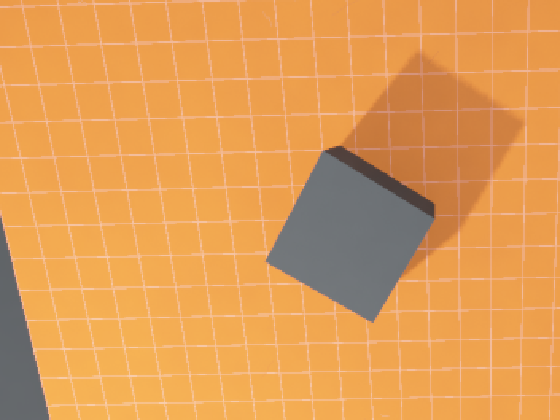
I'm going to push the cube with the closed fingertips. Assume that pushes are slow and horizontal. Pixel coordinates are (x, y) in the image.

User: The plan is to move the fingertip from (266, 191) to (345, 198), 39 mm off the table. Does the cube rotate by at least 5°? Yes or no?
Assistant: Yes
